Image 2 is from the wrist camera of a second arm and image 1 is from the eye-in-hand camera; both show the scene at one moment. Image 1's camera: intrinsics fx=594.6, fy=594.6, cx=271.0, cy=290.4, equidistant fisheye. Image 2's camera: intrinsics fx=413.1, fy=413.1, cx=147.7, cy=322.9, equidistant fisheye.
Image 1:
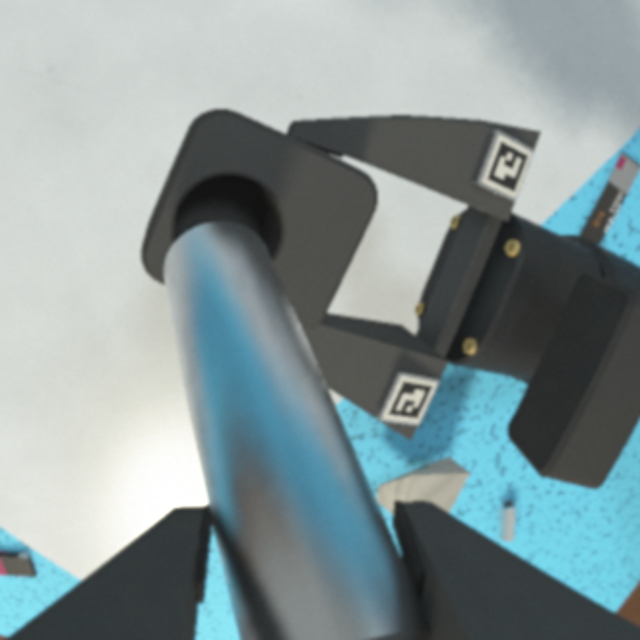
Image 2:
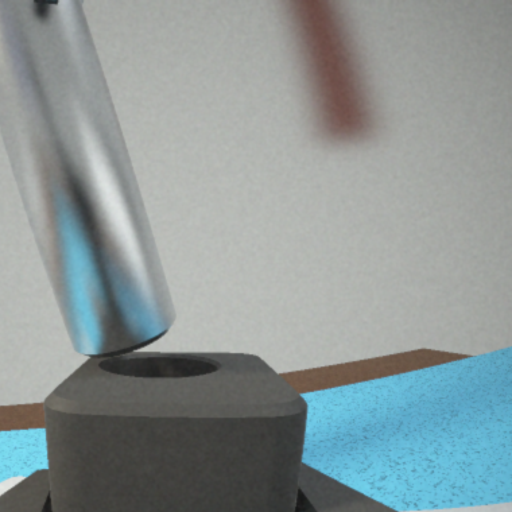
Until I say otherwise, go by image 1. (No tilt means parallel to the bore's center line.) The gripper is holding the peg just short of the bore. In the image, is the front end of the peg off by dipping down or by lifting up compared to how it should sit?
up
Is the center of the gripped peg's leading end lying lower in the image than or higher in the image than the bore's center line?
Lower
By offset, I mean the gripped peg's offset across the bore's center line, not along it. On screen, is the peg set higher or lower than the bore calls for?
lower
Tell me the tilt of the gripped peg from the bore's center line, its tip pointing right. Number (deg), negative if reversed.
-5.7
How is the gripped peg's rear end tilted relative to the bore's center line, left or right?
Right
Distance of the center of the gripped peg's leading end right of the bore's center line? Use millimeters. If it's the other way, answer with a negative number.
-3.6
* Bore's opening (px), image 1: (228, 229)
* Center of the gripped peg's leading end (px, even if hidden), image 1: (215, 263)
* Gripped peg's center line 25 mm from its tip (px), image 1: (237, 335)
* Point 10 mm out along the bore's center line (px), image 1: (232, 237)
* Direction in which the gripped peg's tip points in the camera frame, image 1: [-0.24, -0.59, 0.77]
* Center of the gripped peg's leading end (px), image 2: (126, 336)
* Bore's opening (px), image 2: (160, 364)
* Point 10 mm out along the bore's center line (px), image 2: (160, 319)
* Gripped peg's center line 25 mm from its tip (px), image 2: (91, 228)
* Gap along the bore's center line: 6.0 mm
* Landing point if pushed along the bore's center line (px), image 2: (126, 363)
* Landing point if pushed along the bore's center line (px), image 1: (213, 257)
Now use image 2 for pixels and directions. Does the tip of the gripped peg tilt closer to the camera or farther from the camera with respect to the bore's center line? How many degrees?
12.7 degrees farther
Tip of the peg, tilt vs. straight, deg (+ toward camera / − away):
-12.7°
